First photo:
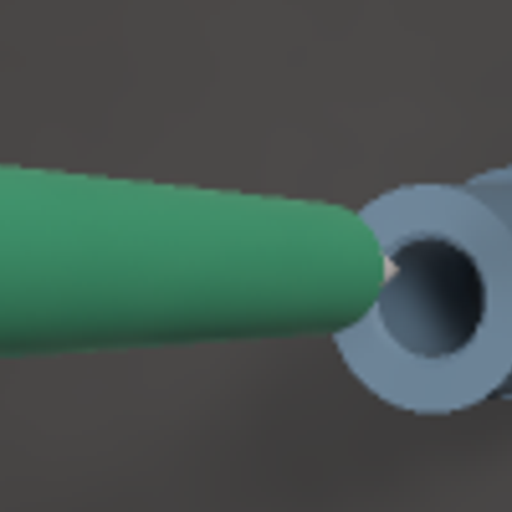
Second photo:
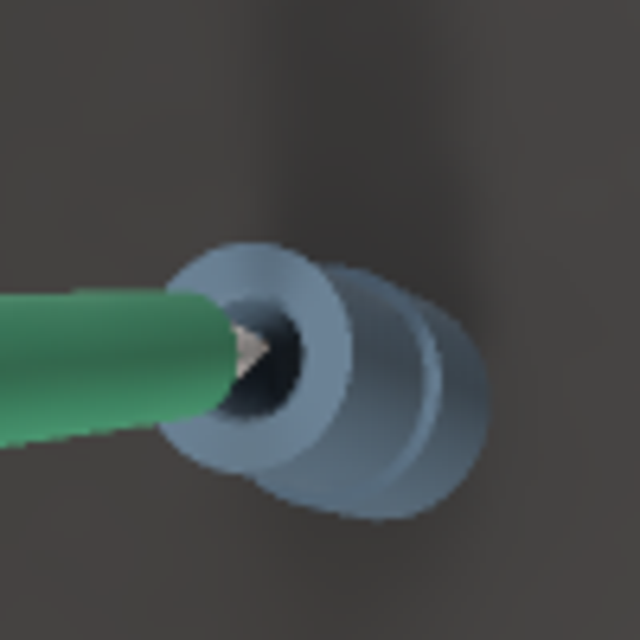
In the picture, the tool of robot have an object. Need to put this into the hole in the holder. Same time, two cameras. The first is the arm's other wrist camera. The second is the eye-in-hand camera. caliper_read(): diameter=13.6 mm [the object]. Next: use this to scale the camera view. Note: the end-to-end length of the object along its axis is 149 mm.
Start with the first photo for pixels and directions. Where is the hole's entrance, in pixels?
(426, 299)

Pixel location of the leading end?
(391, 270)

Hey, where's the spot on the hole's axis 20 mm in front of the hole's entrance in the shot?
(342, 312)

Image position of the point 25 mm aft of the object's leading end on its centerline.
(313, 268)

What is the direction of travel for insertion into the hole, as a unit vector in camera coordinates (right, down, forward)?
[0.48, -0.05, 0.87]

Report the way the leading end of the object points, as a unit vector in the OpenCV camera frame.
[0.34, 0.01, 0.94]

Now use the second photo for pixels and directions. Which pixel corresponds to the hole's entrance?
(244, 356)

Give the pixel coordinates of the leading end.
(261, 347)

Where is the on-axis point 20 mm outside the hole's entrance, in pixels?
(174, 331)

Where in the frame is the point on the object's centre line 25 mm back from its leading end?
(169, 355)

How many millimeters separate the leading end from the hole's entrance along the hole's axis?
4.8 mm

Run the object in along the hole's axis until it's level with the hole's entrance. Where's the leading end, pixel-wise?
(277, 352)

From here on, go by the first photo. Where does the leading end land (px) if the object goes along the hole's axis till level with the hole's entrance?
(410, 268)

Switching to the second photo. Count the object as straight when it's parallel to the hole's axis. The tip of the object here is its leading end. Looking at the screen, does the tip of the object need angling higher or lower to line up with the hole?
Lower

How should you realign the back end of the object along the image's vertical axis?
Tilt it up

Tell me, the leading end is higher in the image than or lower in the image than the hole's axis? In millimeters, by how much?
1.7 mm higher

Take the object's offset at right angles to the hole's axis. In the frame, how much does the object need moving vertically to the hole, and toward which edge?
1.7 mm, toward the bottom edge

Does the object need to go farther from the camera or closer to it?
Farther from the camera, by 3.8 mm.
